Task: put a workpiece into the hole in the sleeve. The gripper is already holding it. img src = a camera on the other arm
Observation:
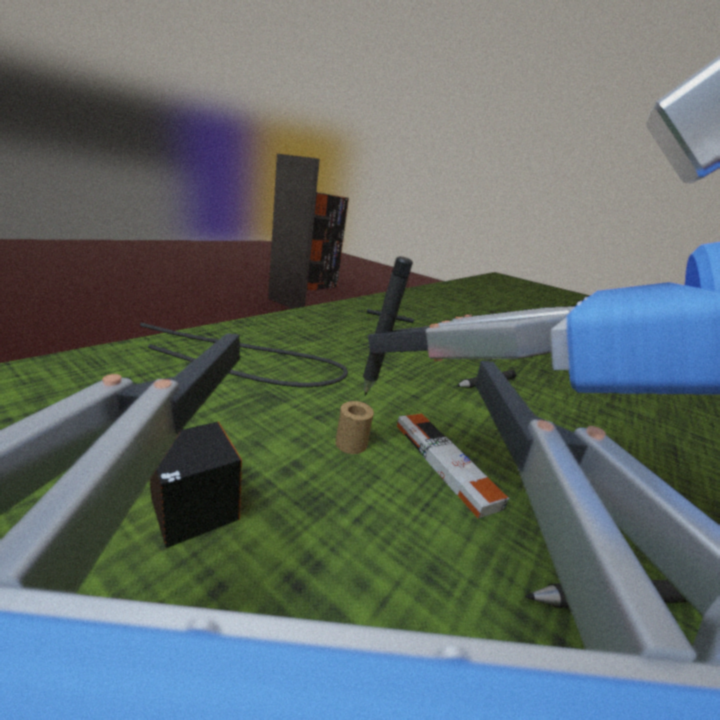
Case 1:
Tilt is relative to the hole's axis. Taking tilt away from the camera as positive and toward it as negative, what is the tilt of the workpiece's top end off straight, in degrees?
-6°

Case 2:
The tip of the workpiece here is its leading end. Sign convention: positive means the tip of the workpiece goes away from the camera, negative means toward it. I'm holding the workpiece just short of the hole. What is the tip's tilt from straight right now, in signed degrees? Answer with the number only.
6

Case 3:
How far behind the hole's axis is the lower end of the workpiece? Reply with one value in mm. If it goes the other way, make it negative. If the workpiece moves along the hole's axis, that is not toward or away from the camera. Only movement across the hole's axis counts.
-2
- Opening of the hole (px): (357, 409)
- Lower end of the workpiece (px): (365, 395)
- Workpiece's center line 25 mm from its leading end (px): (373, 365)
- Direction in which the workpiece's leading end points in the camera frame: [-0.22, 0.85, 0.49]
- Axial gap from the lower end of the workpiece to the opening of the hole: 14 mm
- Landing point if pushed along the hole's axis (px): (361, 412)
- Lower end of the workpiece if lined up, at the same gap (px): (360, 393)
